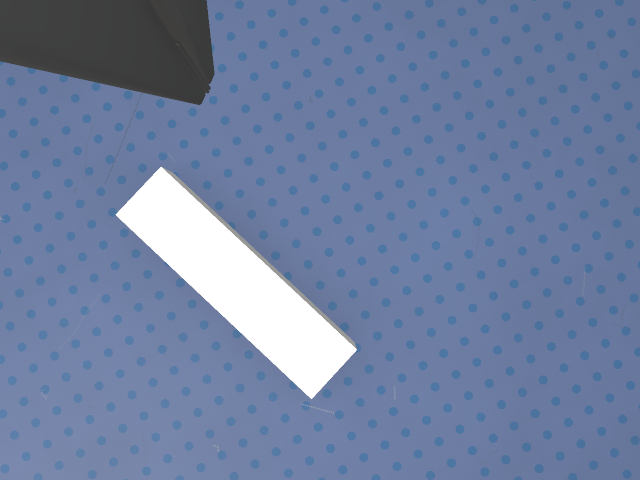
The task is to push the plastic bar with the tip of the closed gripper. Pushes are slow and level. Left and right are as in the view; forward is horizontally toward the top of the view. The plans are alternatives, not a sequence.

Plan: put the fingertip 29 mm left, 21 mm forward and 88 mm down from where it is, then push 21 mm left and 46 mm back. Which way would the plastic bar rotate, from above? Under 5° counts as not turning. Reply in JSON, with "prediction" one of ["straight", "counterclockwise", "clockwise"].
{"prediction": "counterclockwise"}

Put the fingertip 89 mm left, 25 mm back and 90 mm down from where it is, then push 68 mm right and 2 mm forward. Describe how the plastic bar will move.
It slides, and turns clockwise by about 20° (seen from above).

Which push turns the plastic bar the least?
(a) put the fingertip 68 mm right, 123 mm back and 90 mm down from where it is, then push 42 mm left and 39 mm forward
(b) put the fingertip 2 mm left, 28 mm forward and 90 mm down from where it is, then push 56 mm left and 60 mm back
(a)

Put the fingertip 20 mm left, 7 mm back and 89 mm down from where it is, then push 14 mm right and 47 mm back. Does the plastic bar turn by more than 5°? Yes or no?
Yes

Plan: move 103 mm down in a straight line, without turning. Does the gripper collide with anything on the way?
Yes.

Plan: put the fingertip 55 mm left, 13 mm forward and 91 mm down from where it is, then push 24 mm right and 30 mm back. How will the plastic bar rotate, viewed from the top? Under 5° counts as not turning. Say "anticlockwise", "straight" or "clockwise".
straight
